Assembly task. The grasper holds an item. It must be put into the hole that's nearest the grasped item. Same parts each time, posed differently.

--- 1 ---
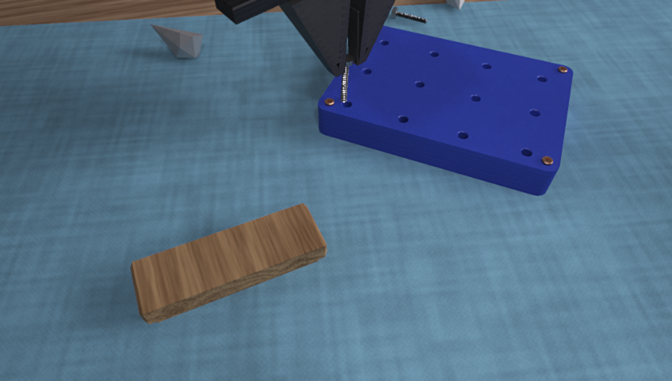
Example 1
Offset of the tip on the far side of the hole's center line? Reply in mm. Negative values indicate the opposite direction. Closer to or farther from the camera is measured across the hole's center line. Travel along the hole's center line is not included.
2.3
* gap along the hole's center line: 0.2 mm

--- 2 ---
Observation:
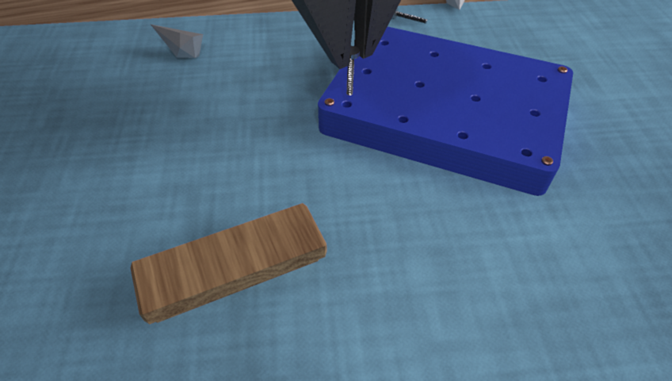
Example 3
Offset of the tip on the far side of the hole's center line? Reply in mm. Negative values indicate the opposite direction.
-1.4
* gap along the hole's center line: 7.3 mm

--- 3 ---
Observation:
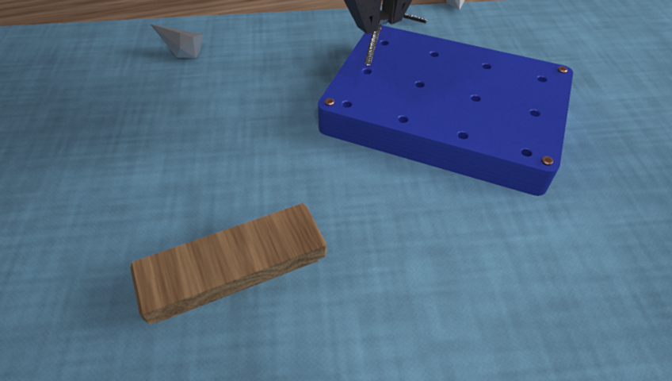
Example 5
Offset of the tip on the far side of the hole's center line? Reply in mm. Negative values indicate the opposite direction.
-3.1
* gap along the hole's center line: 25.5 mm

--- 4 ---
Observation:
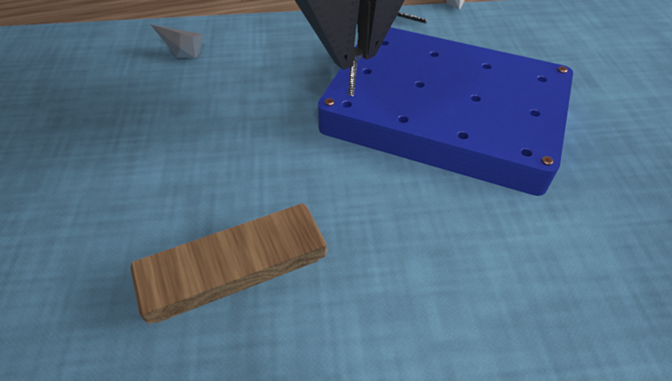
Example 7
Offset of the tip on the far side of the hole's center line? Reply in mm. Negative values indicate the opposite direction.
0.6
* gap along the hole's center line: 5.4 mm

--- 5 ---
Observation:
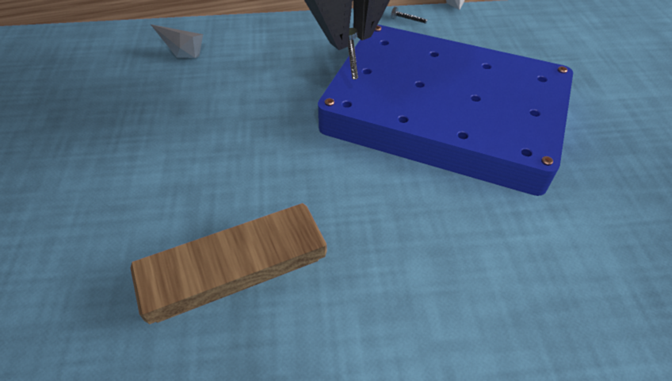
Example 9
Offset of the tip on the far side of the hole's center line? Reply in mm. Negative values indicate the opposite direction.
4.4
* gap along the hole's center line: 11.8 mm
